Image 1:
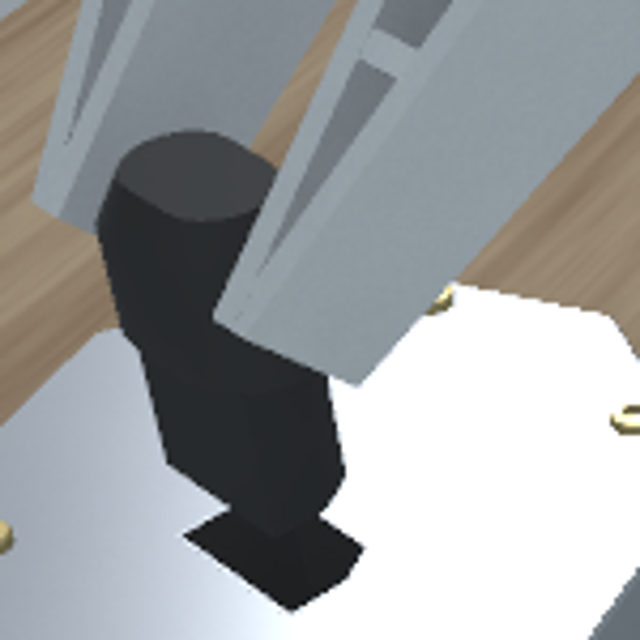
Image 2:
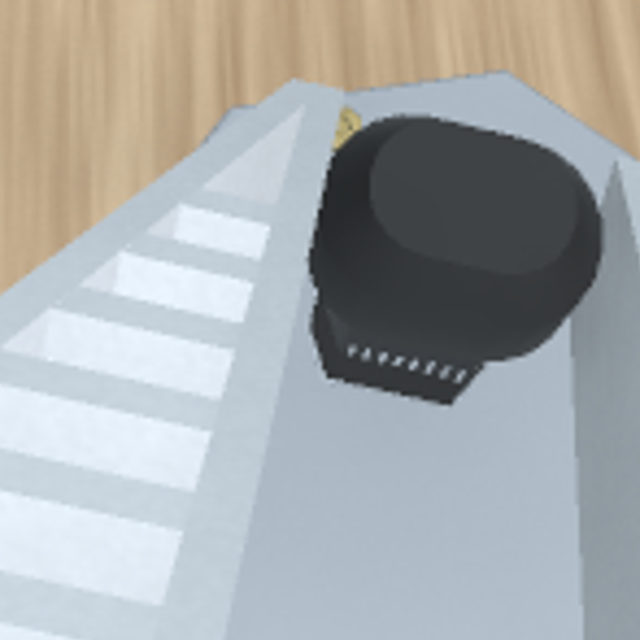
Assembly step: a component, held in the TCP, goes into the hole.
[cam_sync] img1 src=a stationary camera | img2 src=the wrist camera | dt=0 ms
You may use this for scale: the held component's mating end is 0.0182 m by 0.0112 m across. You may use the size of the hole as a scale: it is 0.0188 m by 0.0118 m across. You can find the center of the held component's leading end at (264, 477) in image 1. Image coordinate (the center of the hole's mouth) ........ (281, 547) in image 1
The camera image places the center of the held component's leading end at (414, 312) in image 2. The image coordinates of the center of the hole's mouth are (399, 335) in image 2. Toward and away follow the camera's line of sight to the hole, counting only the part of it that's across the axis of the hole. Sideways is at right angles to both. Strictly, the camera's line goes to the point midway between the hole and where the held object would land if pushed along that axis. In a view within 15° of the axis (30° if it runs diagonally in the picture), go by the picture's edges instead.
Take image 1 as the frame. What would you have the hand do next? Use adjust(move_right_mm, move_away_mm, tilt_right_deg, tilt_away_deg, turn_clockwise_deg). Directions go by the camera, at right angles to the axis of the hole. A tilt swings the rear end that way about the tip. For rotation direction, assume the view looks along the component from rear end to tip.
adjust(0.1, -0.3, 0, 0, 0)
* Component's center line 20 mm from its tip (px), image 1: (228, 312)
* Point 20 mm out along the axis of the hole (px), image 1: (246, 389)
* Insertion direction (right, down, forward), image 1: [0.03, 0.74, 0.67]
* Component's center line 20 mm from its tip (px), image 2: (445, 251)
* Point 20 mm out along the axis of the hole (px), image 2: (427, 279)
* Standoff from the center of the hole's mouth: 8.9 mm
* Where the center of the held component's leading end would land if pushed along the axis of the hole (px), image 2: (402, 335)
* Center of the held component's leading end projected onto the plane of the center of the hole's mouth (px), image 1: (279, 546)
